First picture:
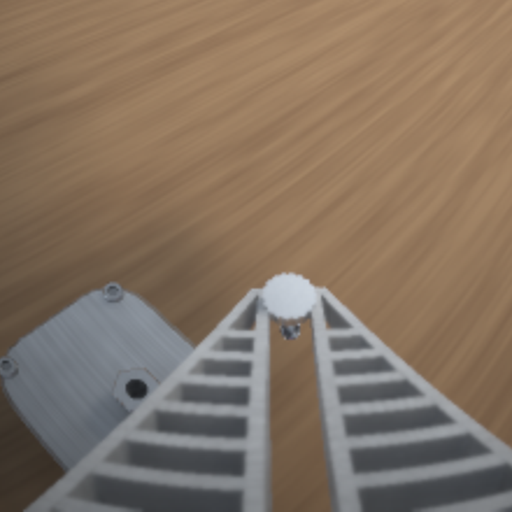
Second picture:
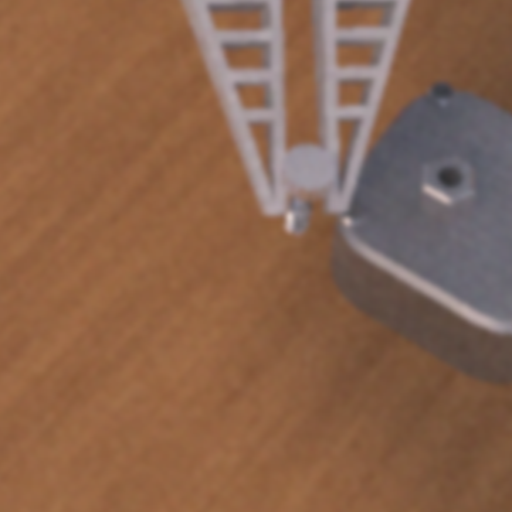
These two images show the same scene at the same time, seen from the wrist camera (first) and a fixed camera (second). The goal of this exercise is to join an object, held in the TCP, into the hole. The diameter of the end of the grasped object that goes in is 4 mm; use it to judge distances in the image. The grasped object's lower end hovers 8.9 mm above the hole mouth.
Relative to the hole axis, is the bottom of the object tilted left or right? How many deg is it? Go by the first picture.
right, 4.4 deg
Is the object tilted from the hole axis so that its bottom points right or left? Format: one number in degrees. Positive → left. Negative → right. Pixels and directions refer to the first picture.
-4.4
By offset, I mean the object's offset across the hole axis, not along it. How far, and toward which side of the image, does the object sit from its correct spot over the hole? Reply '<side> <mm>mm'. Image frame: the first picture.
right 33.5mm
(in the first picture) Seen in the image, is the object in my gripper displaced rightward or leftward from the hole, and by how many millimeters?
Rightward, 33.5 mm
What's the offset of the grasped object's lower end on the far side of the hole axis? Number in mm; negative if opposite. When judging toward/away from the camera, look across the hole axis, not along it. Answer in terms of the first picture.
+6.4
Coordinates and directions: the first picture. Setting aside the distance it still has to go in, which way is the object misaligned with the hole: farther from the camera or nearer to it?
Farther
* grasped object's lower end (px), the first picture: (290, 331)
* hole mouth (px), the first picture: (136, 388)
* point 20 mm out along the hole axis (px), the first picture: (116, 359)
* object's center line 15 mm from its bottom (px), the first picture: (289, 303)
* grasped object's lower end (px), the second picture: (296, 224)
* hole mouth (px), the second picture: (450, 176)
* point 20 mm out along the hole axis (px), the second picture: (461, 116)
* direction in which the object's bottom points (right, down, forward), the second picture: [-0.12, 0.65, 0.75]
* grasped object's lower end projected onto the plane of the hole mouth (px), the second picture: (294, 250)
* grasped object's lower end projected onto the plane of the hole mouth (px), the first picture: (288, 345)
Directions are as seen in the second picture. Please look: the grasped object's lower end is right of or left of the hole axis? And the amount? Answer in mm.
left, 27.0 mm
